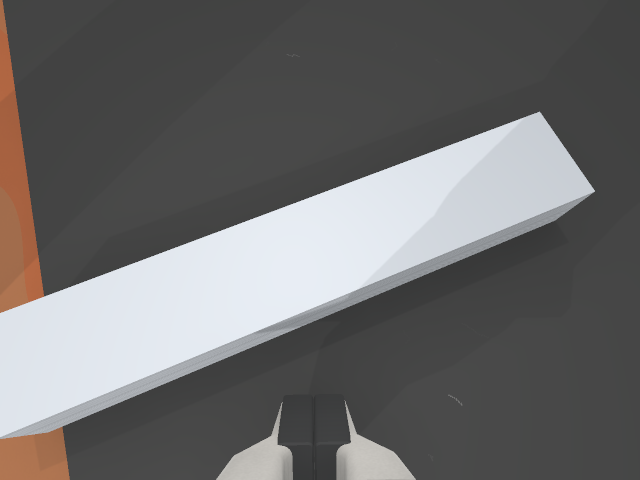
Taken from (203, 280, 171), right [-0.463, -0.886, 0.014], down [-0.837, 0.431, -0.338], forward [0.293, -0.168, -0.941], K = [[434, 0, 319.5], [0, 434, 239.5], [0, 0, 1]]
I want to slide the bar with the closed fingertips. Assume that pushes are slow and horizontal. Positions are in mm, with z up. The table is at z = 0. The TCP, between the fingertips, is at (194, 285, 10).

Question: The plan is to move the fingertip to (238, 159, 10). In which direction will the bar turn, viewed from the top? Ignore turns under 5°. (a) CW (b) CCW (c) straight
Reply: b
